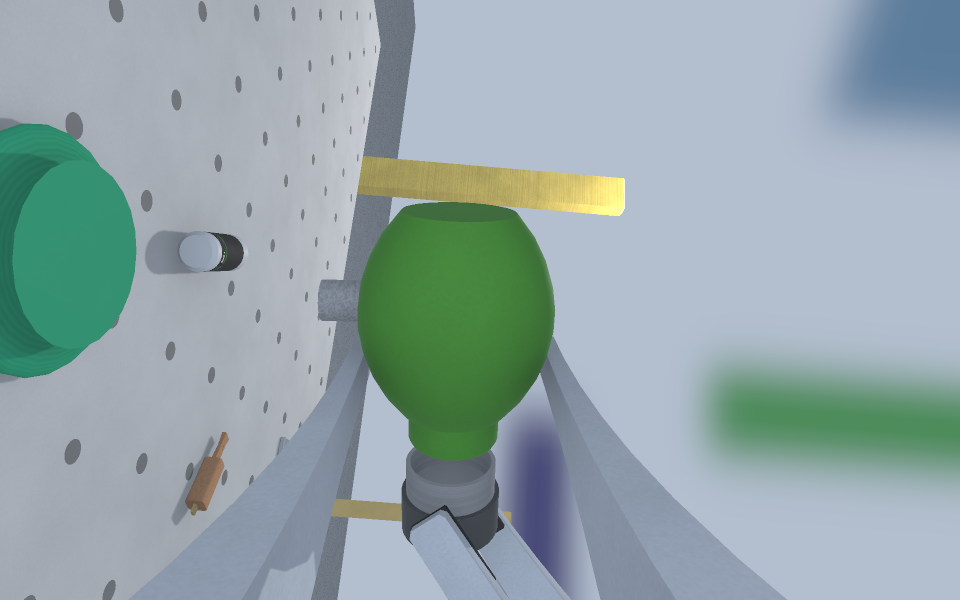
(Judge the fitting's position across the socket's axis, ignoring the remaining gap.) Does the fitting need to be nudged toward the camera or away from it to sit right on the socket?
Away from it

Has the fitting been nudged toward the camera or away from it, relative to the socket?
Toward it

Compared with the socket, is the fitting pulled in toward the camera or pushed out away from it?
Pulled in
